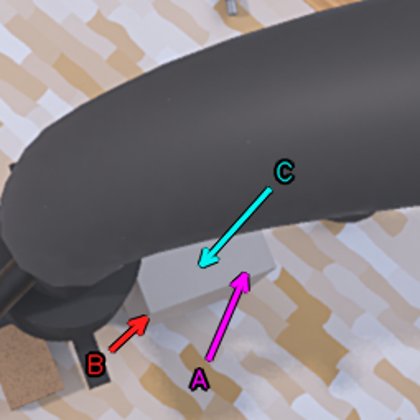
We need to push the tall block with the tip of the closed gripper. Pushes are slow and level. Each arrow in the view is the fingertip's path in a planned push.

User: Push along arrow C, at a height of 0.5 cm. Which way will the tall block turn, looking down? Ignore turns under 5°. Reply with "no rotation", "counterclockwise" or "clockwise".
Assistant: no rotation
